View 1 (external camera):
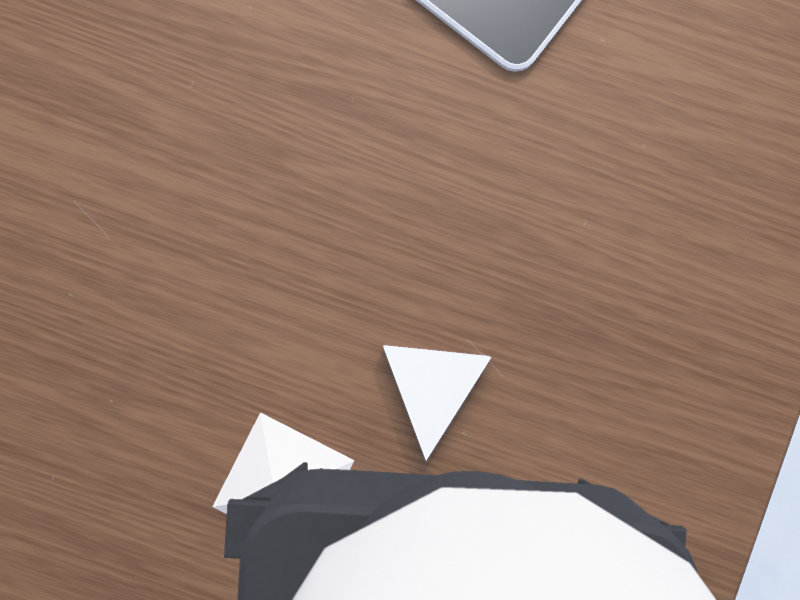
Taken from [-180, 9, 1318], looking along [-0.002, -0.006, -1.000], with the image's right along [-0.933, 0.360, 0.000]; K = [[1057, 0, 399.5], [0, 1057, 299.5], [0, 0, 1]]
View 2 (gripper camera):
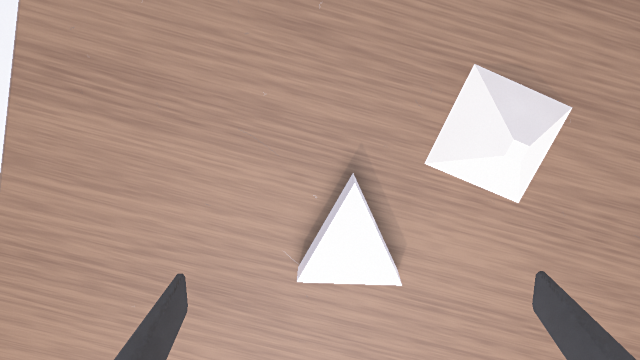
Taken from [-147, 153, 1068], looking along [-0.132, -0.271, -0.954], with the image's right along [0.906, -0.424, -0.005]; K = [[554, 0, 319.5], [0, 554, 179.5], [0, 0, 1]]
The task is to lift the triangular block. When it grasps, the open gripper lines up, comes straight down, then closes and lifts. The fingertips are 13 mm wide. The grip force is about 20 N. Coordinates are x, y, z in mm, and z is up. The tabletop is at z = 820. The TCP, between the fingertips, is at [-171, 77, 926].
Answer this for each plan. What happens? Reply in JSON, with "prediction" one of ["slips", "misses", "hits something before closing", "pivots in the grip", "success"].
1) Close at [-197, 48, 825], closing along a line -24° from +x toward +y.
{"prediction": "success"}
